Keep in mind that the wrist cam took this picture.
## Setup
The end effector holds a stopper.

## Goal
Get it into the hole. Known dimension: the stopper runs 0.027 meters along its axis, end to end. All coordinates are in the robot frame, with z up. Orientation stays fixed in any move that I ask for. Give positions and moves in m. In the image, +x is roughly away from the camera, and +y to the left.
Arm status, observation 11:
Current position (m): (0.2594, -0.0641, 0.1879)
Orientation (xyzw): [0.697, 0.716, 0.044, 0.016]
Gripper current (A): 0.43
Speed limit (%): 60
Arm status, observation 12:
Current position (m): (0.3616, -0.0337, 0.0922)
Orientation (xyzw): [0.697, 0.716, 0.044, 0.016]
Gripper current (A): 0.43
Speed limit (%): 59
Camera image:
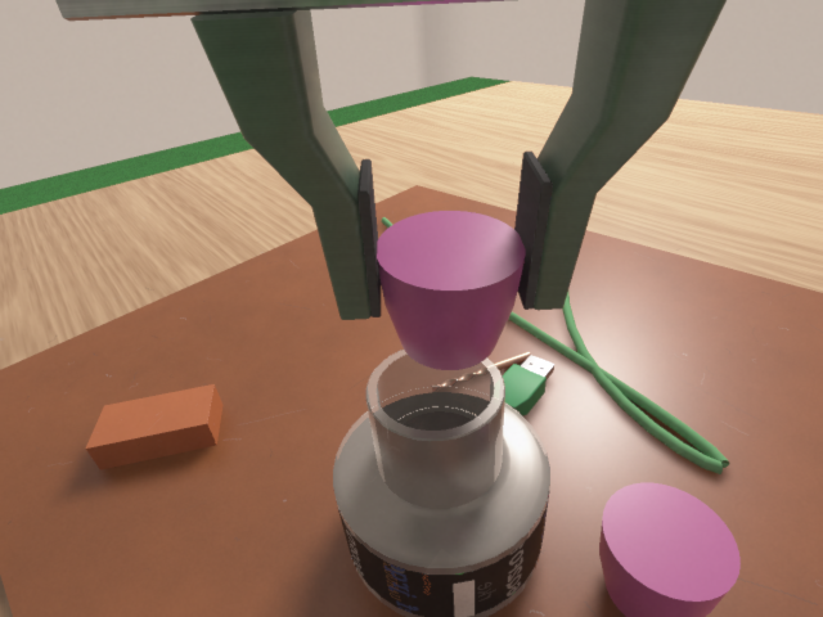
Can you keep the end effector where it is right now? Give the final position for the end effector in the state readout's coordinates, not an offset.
(0.3616, -0.0337, 0.0922)
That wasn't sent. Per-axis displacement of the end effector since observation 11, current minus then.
(0.1022, 0.0304, -0.0957)
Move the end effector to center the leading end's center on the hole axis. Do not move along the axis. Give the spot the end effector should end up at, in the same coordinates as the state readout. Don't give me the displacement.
(0.3600, -0.0294, 0.0922)
